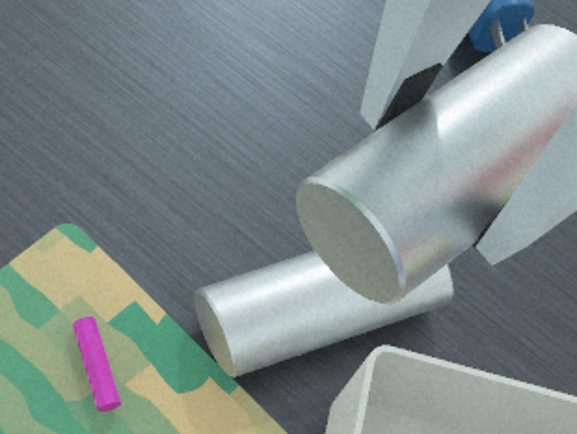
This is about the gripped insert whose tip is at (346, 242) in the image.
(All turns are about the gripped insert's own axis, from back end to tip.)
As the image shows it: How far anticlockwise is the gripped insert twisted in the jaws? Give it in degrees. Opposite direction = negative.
-10.9
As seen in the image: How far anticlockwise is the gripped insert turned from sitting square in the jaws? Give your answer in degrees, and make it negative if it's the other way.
-10.9
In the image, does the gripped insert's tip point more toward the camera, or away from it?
toward
